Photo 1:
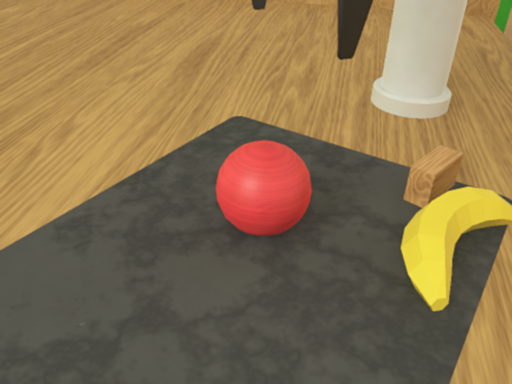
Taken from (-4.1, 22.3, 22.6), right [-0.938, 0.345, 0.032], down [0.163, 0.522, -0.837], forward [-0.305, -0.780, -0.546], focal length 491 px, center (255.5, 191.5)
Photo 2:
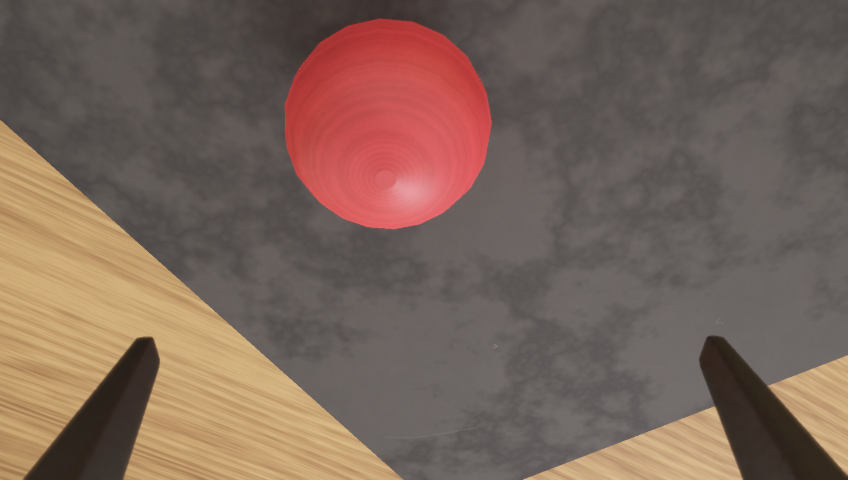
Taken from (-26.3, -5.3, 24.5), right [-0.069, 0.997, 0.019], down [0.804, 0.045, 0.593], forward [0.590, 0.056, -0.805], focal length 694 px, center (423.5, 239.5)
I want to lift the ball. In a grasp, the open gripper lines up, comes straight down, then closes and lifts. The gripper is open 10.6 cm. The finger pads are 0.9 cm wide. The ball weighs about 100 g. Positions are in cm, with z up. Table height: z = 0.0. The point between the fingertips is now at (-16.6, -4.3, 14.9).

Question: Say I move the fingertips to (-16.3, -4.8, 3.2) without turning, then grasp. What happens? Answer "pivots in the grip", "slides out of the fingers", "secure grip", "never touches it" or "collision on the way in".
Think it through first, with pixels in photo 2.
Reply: Open fingertips: (246, 103) and (565, 105)
Their height above the table: 3.2 cm
Way in: clear.
The fingers overlap it by 3.6 cm from their tips.
Width at the pads: 6.8 cm
Once gripped, the pads press on it about 10° from head-on.
Weight: about 100 g
Center of mass: (388, 126), 0.7 cm horizontally from the middle of where it's gripped
The pads can hold that.
Answer: secure grip

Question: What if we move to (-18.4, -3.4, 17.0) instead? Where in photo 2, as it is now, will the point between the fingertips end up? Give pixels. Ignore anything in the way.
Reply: (502, 367)

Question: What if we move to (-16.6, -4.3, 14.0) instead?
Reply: (431, 317)

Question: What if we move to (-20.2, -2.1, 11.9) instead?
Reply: (550, 119)

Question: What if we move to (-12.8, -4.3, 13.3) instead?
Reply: (418, 413)

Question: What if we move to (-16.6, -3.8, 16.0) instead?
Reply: (462, 396)

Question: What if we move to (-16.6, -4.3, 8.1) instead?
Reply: (425, 170)

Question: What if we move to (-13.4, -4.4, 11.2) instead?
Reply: (417, 336)

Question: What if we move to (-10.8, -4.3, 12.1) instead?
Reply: (413, 427)
